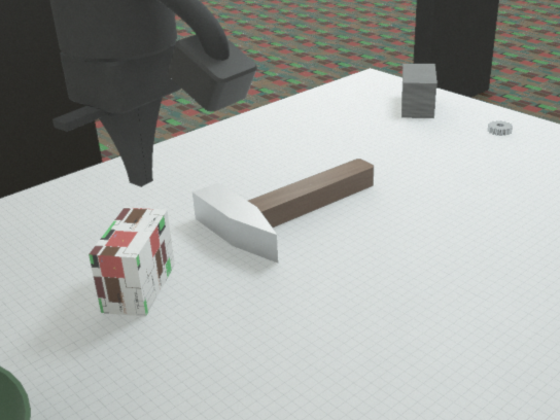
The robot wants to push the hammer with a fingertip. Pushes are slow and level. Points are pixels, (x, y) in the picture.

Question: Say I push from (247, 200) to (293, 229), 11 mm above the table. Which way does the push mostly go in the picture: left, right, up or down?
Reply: right

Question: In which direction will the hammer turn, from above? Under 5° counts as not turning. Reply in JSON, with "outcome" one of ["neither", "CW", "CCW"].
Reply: {"outcome": "CW"}
